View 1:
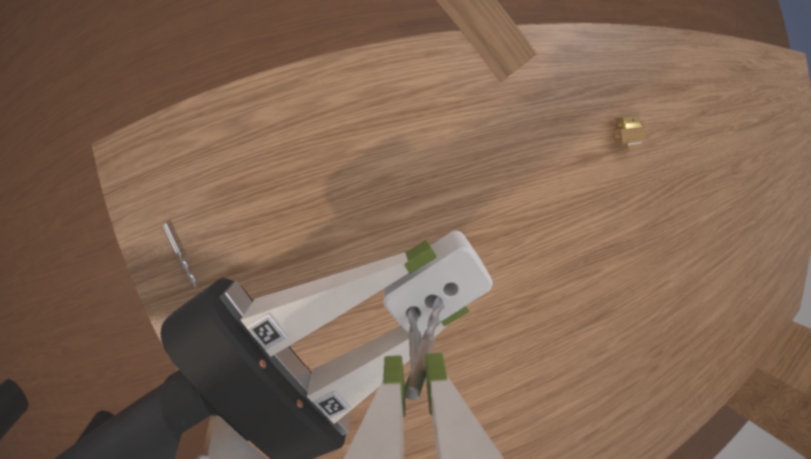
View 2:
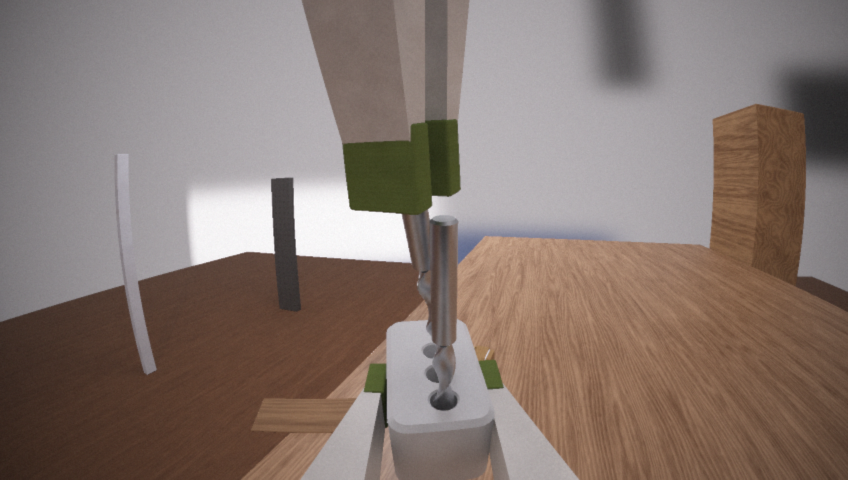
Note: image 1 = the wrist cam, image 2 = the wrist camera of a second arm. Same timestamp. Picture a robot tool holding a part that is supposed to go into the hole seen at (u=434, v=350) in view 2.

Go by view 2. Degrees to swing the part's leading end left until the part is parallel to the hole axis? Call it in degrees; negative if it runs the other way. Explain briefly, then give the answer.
Leading end at [443, 362]
50 mm back along its center line: [418, 232]
If it were straight, that would be at [443, 213]
The difference has a component of 24.0 px left
At about 3.99 px/mm, that's 24.0 / 3.99 = 6.0 mm
Its rear end leans asin(6.0 / 50) = 7° that way, so its leading end points right
Final answer: 7

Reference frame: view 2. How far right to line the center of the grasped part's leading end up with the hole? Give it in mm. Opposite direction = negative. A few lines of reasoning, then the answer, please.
Leading end at [443, 362], hole at [434, 350]
Gap along the axis ≈ 0.9 mm
Pushed straight in, it lands at [443, 364]
Its miss has a component of 8.6 px right
Scale that way ≈ 3.0 px/mm
Offset = 8.6 / 3.0 = 2.9 mm
Final answer: -2.9

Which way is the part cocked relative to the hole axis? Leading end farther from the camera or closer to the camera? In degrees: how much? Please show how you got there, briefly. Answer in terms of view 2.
If it were straight, the part would be seen about 50° from end-on
It's seen about 38° from end-on
Its rear end leans 50 - 38 = 12° closer to the camera, so its leading end points farther from the camera
Final answer: 12° farther

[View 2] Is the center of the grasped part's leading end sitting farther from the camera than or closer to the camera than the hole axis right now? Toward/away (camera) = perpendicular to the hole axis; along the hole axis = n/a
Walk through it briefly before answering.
View 2: leading end at [443, 362], hole at [434, 350]
View 1: leading end at [440, 301], hole at [450, 289]
Let g be the gap along the axis, d the offset away from view 2's camera, and s the offset to the right in view 2
s ≈ 2.9 mm
In view 2 it looks -4.0 mm out along the axis: 0.79 g + 0.62 d - 0.01 s = -4.0
In view 1 it looks -6.9 mm across the axis (right is positive): 0.98 d + 0.2 s = -6.9
Solving: g = 1.0 mm, d = -7.6 mm
Final answer: closer

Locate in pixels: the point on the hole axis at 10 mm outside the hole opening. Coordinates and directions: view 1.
[453, 298]

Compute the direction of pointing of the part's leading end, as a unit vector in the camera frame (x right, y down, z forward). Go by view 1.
[0.21, -0.28, 0.94]

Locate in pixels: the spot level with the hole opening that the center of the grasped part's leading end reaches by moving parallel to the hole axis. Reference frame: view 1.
[440, 300]

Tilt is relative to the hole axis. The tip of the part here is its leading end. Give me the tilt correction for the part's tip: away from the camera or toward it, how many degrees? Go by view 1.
Toward the camera, 4°

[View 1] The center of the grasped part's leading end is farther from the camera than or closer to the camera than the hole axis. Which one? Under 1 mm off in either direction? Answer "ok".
farther
